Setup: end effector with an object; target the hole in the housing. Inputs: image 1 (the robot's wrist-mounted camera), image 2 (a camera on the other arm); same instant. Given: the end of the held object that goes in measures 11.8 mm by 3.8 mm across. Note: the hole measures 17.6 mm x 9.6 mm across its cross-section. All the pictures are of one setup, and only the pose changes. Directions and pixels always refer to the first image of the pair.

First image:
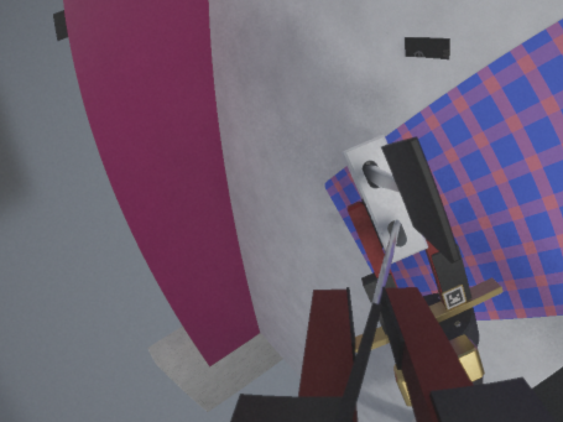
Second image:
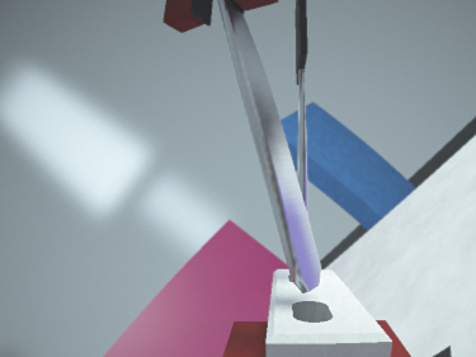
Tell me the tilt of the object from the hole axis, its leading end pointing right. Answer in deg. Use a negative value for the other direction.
15
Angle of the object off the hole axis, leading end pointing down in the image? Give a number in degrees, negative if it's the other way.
-4

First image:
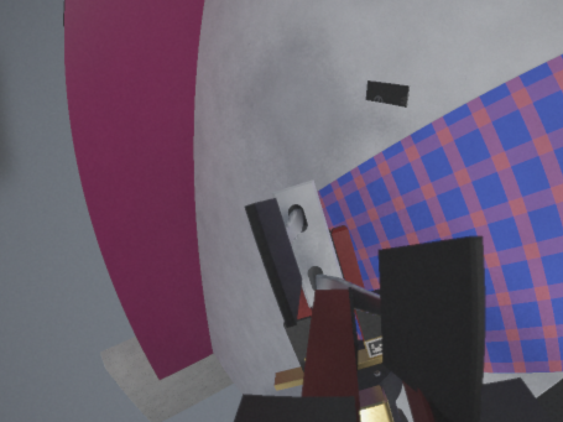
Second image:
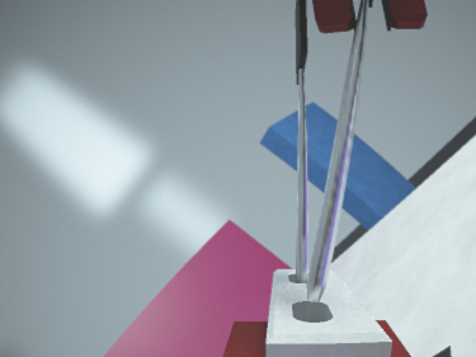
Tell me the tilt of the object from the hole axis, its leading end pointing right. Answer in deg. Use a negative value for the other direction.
-8
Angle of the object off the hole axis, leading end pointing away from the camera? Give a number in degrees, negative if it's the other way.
14
